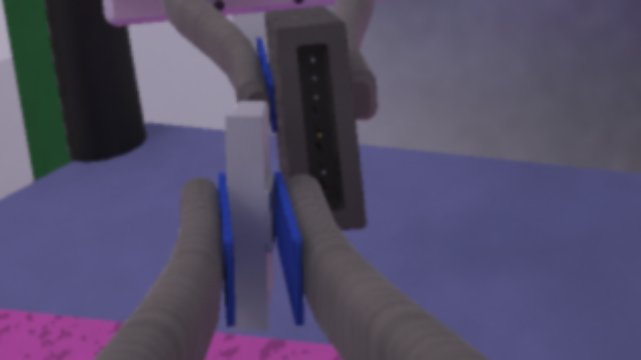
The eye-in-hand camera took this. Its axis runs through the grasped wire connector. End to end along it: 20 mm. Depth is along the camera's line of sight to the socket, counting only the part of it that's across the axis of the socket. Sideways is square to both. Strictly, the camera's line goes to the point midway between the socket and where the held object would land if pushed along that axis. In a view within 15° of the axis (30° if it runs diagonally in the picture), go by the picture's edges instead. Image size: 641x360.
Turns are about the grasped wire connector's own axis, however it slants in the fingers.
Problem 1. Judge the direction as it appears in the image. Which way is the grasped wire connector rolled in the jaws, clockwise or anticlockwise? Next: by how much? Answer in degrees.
0°
